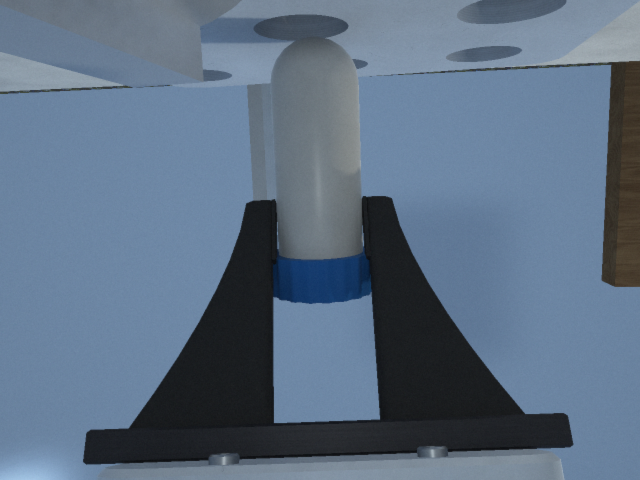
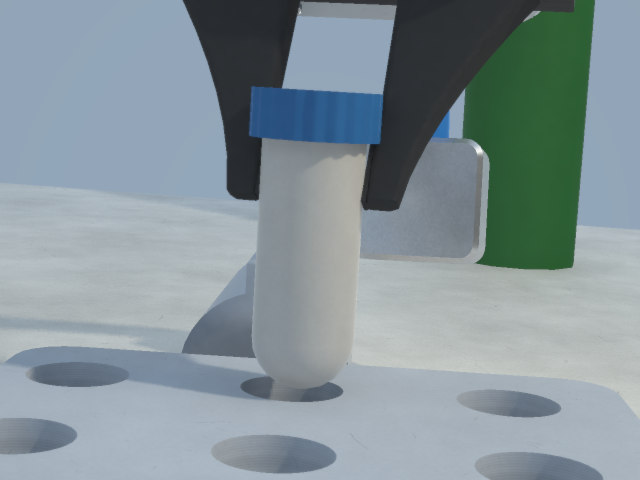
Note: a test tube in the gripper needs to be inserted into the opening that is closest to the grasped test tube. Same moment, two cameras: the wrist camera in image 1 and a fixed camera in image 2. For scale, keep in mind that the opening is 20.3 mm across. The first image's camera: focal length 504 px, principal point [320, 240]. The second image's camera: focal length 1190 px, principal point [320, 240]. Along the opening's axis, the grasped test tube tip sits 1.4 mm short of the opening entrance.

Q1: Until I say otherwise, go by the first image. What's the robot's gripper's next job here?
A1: Shift the test tube 2.4 mm left and 3.1 mm to the near side. Then push it straight in.
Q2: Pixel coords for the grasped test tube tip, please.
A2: [312, 38]
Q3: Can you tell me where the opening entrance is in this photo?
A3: [301, 28]
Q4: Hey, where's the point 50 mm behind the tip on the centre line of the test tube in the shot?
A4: [321, 261]
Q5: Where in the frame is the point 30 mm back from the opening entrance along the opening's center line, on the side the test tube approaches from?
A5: [306, 170]
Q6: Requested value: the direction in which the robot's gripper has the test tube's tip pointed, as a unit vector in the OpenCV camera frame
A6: [-0.04, -0.99, -0.14]
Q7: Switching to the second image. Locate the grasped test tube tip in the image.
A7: [299, 386]
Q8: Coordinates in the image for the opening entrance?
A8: [291, 388]
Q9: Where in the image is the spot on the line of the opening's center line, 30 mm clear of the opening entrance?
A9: [300, 236]
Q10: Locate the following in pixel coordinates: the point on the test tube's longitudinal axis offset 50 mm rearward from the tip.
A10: [315, 126]
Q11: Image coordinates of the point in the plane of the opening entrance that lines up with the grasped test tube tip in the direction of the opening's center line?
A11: [299, 393]
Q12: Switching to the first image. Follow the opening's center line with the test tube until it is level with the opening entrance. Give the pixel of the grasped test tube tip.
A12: [312, 32]
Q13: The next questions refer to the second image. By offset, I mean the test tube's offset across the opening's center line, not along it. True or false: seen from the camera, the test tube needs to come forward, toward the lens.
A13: False
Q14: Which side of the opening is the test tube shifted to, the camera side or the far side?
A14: The camera side, 3.6 mm.
